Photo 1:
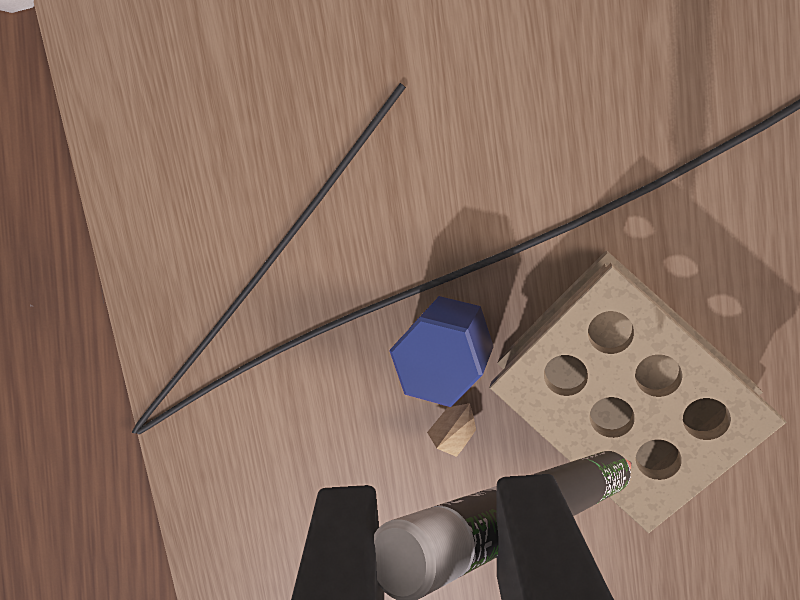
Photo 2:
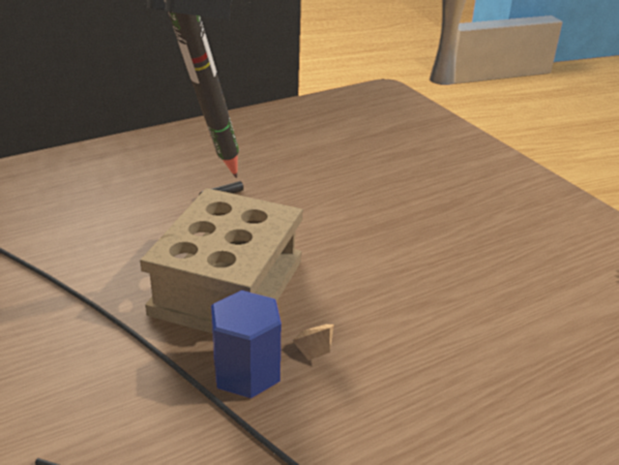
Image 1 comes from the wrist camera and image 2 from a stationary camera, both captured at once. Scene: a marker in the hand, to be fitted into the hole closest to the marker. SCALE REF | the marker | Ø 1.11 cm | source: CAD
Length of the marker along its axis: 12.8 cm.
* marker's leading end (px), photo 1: (629, 463)
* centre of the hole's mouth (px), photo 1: (611, 417)
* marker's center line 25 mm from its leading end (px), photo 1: (606, 473)
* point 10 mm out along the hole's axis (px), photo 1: (613, 428)
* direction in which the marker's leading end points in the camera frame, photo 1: [0.53, 0.09, 0.84]
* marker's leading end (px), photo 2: (236, 177)
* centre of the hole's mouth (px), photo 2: (238, 236)
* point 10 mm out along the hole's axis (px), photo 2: (238, 221)
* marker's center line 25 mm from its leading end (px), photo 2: (226, 147)
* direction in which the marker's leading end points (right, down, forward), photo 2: [0.10, 0.52, 0.85]
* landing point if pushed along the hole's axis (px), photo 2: (237, 233)
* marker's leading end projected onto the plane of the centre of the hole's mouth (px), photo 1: (621, 419)
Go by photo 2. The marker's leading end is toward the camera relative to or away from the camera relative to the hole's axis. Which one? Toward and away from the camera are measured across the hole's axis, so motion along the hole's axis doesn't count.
away
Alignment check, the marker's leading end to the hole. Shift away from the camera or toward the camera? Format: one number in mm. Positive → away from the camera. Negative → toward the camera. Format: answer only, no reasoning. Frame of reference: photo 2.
-3.2
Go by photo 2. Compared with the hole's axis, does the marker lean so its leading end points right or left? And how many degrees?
10 degrees right
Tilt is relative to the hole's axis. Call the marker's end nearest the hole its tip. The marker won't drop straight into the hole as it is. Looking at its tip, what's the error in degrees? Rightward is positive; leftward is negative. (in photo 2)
+10°
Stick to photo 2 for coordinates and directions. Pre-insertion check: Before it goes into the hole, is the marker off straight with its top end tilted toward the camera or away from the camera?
Its top end is tilted 24° toward the camera.
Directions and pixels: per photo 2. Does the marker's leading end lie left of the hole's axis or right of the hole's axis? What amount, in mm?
0.5 mm left
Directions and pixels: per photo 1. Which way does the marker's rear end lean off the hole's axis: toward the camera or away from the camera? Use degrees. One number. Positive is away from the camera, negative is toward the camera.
-21
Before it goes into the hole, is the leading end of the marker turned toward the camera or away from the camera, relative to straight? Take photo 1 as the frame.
away
